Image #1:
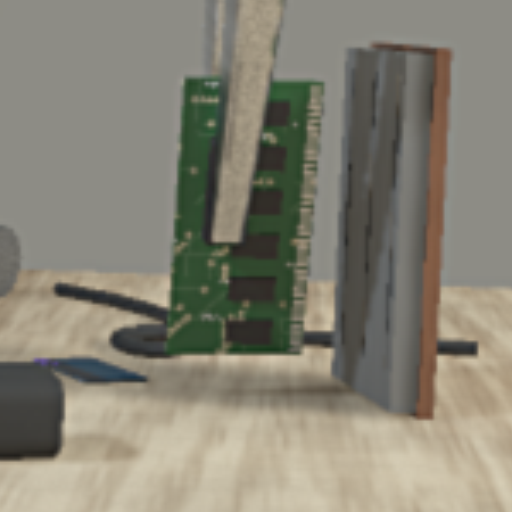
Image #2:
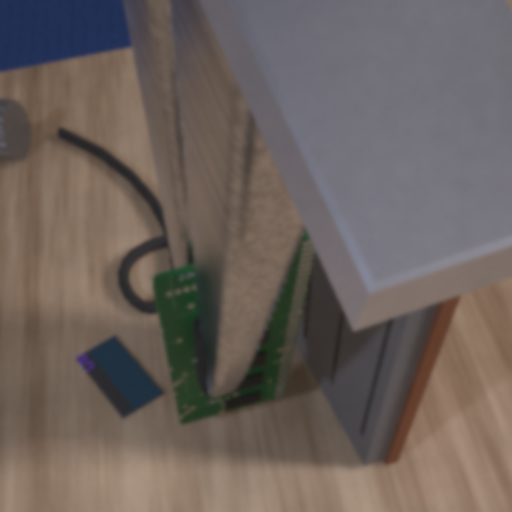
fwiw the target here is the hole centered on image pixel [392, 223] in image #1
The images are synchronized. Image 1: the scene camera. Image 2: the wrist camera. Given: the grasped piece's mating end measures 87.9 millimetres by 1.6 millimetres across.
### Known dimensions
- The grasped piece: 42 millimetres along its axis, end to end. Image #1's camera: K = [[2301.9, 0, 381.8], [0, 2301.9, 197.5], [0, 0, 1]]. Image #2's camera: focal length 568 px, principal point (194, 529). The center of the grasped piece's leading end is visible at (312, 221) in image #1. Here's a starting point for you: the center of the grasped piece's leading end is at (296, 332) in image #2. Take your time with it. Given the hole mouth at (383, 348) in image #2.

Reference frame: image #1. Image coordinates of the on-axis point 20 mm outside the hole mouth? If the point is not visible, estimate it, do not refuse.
(327, 221)
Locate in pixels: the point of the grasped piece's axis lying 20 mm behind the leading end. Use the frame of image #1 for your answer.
(247, 219)
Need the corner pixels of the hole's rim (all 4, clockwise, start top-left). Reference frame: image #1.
(398, 78), (400, 78), (386, 366), (384, 365)
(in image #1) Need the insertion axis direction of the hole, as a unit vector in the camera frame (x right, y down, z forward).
[0.96, 0.02, 0.27]
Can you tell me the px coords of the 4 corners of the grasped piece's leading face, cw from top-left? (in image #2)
(316, 235), (318, 240), (284, 393), (283, 390)
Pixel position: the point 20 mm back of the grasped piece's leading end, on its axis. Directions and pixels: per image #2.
(235, 349)
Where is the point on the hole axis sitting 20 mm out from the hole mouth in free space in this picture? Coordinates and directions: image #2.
(321, 369)
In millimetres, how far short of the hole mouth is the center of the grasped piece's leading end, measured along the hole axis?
20.0 mm
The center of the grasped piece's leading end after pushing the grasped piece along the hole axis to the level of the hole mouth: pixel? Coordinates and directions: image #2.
(355, 312)
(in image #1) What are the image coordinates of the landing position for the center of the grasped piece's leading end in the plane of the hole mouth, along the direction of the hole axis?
(375, 222)
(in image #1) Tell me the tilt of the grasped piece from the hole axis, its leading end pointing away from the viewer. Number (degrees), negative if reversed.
-4
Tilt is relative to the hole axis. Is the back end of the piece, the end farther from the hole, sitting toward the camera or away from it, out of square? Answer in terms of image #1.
Away from it
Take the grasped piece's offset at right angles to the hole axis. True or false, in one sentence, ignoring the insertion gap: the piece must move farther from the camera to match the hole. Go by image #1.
False, it must not move farther from the camera.
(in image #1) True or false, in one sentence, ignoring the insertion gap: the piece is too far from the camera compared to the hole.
True, it is too far from the camera.
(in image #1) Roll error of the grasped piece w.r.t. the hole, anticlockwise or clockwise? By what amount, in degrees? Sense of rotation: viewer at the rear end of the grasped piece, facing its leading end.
14° clockwise
